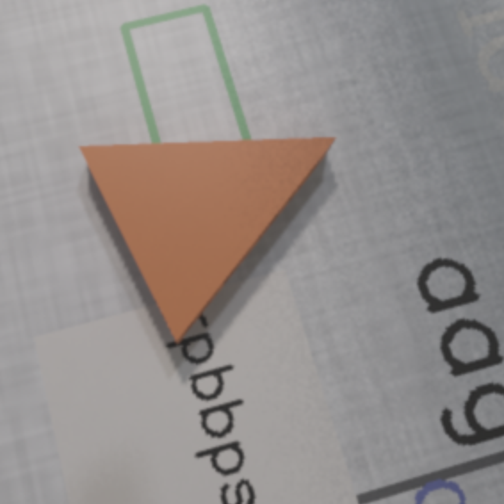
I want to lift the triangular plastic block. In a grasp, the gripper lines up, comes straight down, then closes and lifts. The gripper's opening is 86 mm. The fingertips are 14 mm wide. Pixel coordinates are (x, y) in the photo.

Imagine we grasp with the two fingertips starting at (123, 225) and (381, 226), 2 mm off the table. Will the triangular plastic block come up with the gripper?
No.
